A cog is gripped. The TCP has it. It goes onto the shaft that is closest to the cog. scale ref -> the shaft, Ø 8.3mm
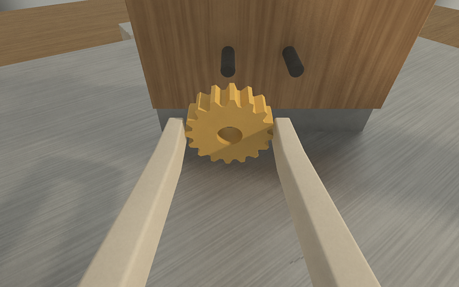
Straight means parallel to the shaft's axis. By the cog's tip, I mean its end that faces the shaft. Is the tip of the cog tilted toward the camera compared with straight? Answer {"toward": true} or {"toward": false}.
{"toward": true}
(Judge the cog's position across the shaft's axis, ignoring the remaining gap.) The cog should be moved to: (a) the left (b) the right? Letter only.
a
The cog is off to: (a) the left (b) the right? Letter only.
b
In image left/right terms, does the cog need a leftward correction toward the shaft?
Yes
